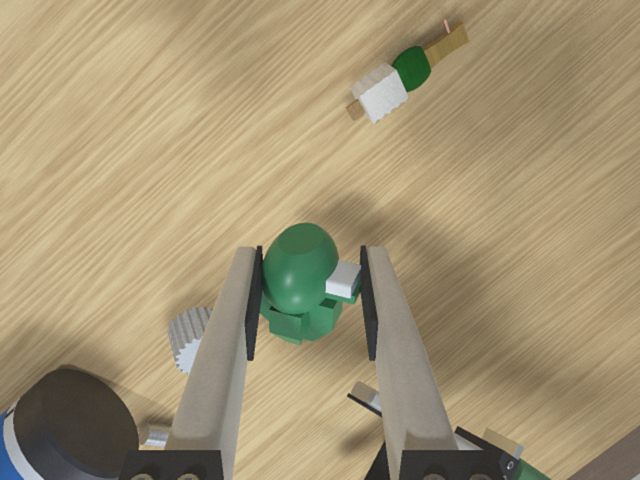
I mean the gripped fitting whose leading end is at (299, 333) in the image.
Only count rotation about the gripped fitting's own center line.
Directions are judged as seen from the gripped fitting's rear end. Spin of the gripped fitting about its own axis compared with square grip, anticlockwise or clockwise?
clockwise
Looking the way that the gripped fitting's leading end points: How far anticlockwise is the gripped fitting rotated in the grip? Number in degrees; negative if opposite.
-20.6
